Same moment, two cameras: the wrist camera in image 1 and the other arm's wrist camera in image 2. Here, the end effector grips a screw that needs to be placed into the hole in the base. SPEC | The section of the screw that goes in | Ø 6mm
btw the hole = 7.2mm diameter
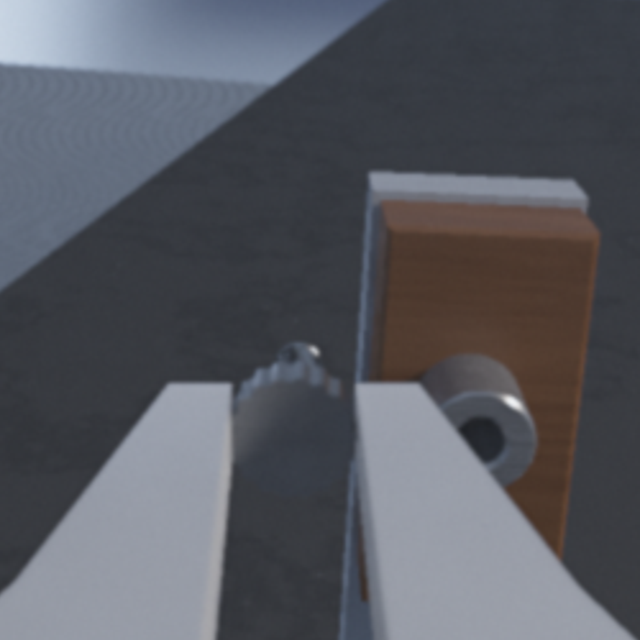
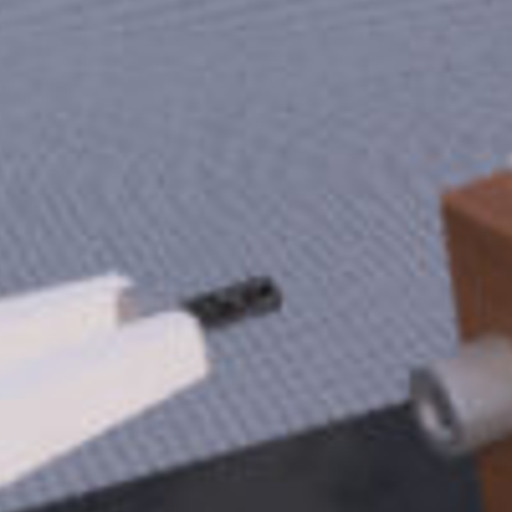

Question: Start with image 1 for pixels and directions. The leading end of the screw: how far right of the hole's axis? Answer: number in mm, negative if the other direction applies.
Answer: -21.7
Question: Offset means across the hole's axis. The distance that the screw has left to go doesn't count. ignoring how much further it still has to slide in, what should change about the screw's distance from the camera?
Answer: make it farther
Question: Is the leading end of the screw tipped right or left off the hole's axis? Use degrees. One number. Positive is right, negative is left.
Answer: 1.6
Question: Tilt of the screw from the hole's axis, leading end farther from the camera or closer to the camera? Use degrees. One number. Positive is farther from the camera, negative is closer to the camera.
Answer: 2.5
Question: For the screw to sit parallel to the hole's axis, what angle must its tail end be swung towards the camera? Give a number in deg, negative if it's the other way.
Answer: -2.5
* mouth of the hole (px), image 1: [479, 444]
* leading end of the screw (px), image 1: [298, 363]
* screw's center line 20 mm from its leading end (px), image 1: [292, 429]
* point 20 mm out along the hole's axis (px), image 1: [503, 519]
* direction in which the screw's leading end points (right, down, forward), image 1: [0.09, -0.25, 0.97]
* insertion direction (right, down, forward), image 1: [0.05, -0.28, 0.96]
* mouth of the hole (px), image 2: [434, 411]
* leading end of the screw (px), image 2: [273, 291]
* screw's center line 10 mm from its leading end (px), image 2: [213, 310]
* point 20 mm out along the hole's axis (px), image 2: [319, 460]
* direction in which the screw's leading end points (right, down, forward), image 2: [0.81, -0.35, 0.46]
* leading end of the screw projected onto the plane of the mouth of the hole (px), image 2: [331, 270]
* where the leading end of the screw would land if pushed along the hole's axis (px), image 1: [297, 332]
